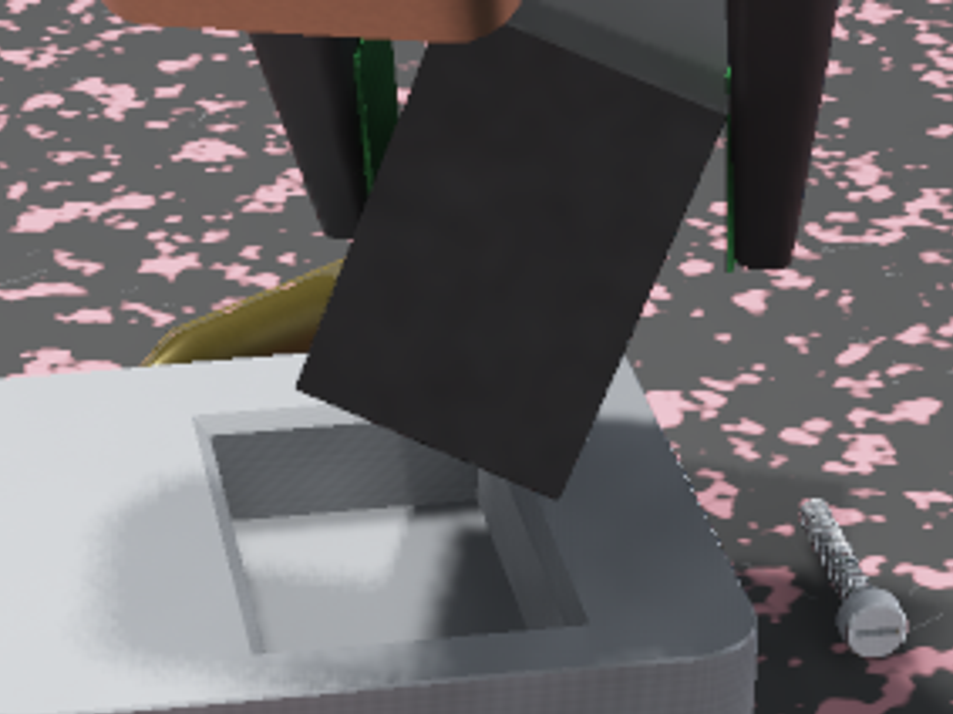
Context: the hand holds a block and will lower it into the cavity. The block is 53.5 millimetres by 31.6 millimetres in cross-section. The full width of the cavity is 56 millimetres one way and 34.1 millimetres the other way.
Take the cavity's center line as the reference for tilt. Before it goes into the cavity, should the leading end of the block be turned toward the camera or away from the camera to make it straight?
away

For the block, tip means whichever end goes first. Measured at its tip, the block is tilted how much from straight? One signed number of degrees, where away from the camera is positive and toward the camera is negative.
-6°

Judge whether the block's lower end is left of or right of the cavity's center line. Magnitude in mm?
10.1 mm right

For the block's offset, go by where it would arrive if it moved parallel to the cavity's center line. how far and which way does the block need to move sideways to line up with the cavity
10.1 mm left

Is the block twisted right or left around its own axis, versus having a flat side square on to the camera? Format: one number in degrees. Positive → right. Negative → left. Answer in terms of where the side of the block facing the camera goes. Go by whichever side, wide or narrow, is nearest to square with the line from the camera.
-3

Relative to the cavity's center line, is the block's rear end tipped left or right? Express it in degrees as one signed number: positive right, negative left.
+21

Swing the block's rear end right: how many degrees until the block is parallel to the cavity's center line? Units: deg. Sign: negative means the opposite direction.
-21

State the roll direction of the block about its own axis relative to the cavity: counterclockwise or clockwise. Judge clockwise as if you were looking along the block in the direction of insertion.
clockwise

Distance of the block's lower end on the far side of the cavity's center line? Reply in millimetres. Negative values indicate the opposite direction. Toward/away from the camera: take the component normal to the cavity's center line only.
+3.8
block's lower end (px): (465, 378)
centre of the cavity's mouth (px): (379, 514)
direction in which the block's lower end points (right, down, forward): [-0.32, 0.83, 0.46]
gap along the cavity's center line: 15.8 mm
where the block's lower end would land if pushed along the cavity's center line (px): (464, 498)
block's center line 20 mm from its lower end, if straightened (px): (466, 218)
